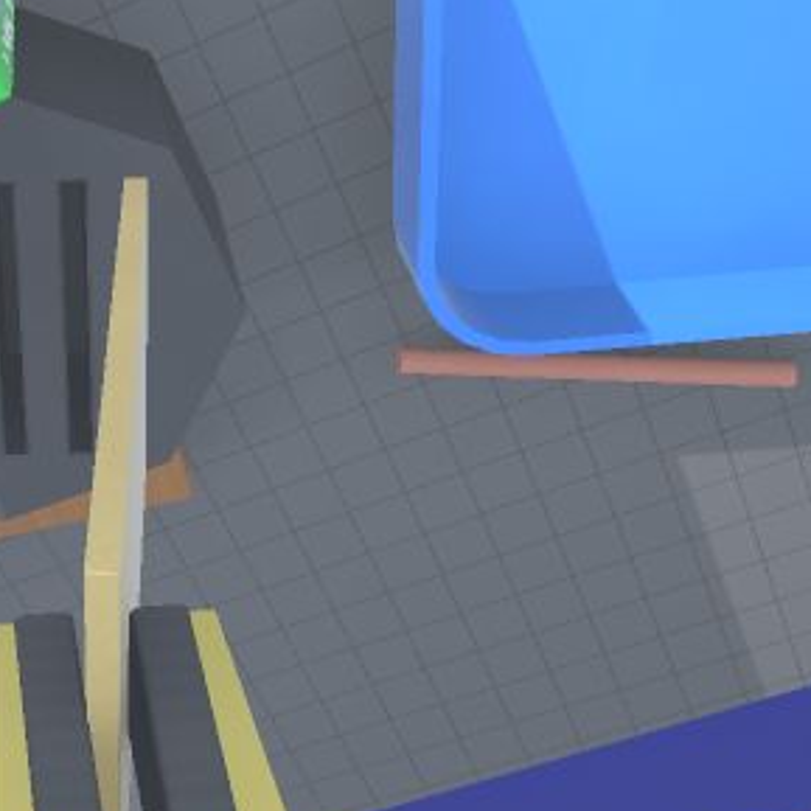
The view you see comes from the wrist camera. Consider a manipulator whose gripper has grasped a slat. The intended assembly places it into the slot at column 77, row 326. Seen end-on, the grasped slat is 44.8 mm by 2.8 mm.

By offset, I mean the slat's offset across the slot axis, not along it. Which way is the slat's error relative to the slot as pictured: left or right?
Right
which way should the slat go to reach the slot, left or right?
left
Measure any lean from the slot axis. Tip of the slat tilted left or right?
Right
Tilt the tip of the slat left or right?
Left
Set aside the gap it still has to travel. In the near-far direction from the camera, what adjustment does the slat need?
Move it farther from the camera.
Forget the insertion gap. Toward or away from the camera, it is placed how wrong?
Too much toward the camera
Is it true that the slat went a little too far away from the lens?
No
